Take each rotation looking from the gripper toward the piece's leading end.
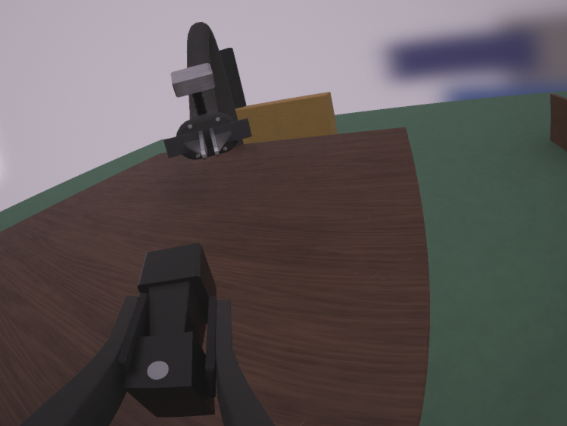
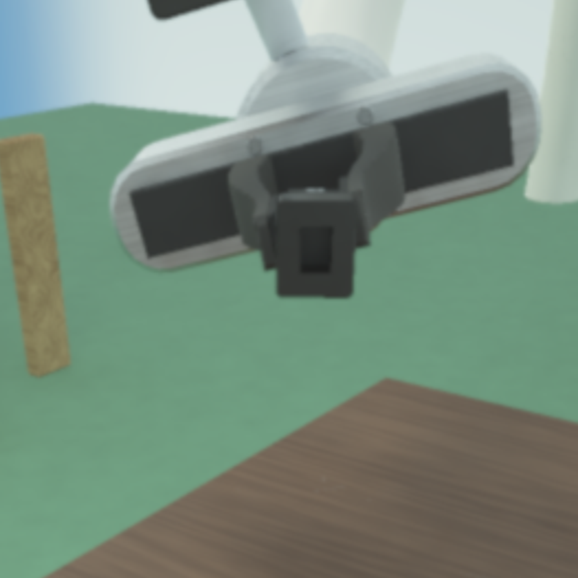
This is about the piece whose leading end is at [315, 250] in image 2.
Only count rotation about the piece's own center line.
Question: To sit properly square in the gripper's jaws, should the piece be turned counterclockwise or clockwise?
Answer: Clockwise

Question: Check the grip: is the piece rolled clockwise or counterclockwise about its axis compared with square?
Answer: Counterclockwise

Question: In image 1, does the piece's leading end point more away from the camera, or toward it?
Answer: Away

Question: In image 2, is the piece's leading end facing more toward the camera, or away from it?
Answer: Toward
